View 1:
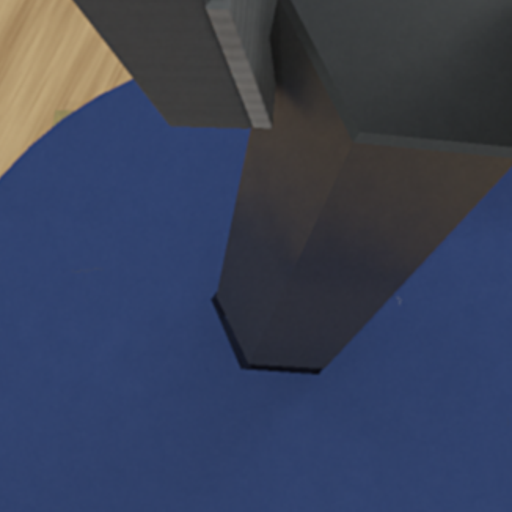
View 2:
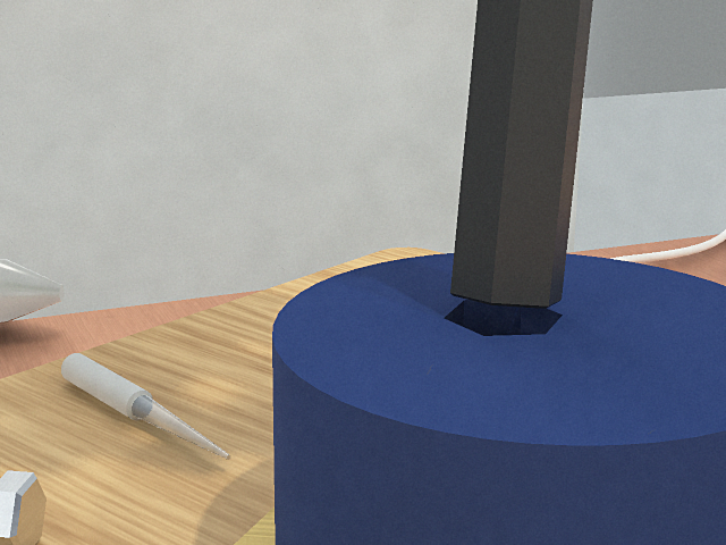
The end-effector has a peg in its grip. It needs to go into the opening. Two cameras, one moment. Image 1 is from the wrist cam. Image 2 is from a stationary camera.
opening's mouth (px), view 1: [287, 304]
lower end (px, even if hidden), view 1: [291, 301]
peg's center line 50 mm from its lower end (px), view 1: [334, 218]
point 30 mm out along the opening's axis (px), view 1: [264, 259]
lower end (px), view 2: [506, 299]
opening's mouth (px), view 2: [503, 316]
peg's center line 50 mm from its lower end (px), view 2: [531, 45]
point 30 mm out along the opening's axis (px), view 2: [509, 169]
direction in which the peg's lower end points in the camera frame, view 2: [-0.08, 0.99, 0.13]
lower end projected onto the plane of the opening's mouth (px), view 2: [505, 315]
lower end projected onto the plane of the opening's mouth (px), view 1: [293, 305]
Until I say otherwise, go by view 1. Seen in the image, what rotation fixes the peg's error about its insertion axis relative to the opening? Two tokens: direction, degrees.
clockwise 2
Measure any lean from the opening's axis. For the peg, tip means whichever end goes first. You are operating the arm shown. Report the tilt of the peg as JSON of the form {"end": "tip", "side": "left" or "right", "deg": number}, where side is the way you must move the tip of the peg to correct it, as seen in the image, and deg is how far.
{"end": "tip", "side": "right", "deg": 11}
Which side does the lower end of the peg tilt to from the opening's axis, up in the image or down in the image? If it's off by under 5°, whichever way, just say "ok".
ok
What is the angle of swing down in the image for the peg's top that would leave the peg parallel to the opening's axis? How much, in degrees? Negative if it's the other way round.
0
